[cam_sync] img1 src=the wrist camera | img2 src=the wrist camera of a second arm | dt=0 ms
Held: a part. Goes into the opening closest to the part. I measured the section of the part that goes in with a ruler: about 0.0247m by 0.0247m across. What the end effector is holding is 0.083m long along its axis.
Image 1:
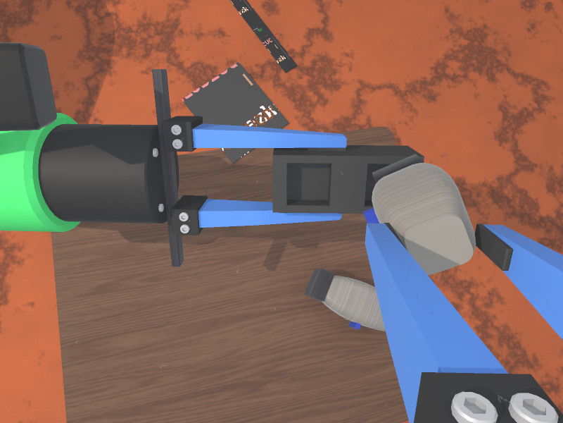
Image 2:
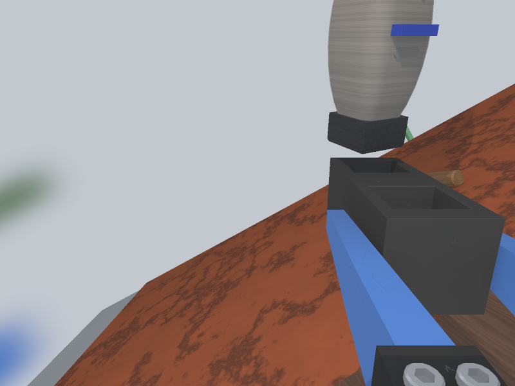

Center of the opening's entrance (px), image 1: (388, 186)
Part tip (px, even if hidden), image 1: (401, 182)
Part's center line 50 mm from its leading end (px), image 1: (419, 213)
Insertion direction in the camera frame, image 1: [0.02, -0.34, 0.94]
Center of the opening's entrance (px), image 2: (374, 165)
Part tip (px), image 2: (364, 144)
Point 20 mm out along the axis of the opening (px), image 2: (379, 122)
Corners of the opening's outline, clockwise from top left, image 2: (342, 160), (391, 160), (412, 172), (355, 172)
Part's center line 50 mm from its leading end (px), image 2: (378, 28)
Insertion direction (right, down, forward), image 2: [0.00, 0.95, 0.30]
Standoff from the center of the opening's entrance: 10 mm
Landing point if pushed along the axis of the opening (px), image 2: (362, 163)
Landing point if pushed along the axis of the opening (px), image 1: (397, 178)

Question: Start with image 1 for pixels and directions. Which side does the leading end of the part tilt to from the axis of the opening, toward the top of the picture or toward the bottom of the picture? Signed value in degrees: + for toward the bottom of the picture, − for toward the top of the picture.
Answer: 0

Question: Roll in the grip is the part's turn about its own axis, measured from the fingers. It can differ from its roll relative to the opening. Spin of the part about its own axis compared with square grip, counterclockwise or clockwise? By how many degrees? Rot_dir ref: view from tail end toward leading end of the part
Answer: Counterclockwise, 27 deg

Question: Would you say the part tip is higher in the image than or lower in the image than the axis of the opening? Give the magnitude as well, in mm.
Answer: Higher, 5 mm

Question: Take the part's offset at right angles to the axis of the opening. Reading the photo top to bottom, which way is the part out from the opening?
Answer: Toward the top

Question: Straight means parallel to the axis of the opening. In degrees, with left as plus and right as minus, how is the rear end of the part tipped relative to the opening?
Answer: +6°

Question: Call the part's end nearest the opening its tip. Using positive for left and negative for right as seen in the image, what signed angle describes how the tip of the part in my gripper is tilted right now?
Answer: -6°

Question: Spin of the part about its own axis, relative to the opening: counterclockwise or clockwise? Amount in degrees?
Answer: Counterclockwise, 27 deg

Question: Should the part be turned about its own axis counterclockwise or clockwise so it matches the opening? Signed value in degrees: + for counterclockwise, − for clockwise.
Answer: -27

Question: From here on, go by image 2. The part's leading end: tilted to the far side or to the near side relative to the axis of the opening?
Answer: Far side

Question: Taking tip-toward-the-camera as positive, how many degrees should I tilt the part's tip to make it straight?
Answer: 6 degrees
